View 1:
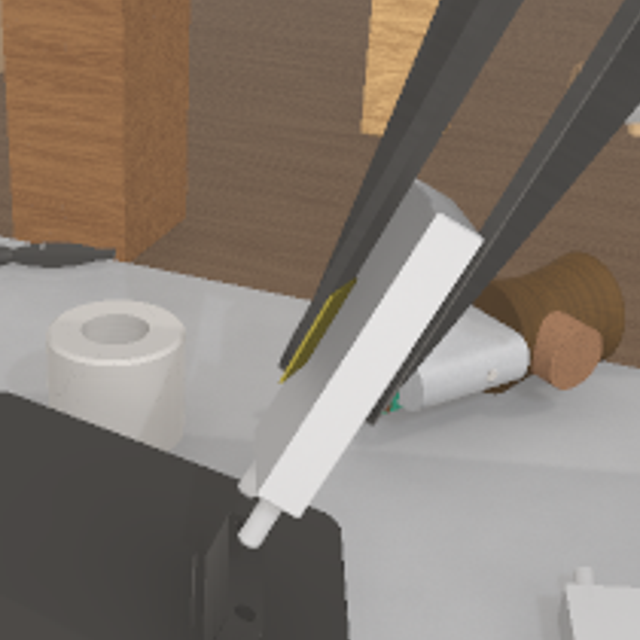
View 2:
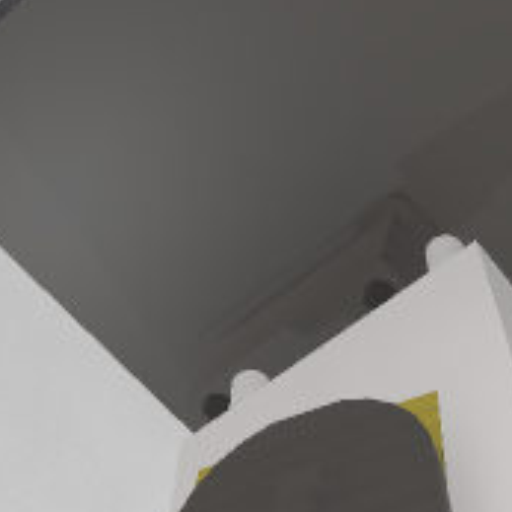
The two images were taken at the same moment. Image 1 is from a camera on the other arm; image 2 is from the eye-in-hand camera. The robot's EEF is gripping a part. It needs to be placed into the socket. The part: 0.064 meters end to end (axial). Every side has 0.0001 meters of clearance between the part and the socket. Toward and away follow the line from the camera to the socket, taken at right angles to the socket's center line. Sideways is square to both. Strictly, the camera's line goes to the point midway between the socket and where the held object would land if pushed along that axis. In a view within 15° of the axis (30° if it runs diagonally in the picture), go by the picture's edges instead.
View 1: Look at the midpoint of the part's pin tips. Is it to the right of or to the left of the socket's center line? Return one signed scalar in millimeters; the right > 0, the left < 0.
-5
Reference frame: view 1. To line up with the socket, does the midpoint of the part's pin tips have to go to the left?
No
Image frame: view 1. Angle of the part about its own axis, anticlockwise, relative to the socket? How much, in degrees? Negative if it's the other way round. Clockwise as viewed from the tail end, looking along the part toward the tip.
-5.7
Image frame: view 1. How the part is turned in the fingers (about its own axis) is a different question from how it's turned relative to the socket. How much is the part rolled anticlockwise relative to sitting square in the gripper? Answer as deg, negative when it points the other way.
+15.0
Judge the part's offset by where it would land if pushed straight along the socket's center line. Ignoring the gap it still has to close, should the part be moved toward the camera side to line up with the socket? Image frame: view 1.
Yes
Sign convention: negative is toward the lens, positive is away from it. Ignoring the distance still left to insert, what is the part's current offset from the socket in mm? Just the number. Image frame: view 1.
10
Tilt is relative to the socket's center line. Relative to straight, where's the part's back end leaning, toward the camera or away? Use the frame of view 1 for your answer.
It's leaning away from the camera.
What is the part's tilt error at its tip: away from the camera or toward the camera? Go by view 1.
The tip is off by 13.1° toward the camera.
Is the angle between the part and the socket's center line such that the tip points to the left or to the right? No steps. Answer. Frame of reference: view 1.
Left
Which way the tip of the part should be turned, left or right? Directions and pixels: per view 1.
It should be turned to the right.
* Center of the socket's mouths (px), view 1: [245, 568]
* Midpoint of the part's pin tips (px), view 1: [246, 517]
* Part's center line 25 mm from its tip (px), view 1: [319, 403]
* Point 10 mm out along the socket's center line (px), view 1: [269, 527]
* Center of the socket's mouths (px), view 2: [296, 354]
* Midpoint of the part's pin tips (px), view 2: [346, 317]
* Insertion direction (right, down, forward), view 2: [0.17, -0.36, 0.92]
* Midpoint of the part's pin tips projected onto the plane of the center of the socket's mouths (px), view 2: [352, 298]
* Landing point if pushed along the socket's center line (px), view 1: [237, 532]
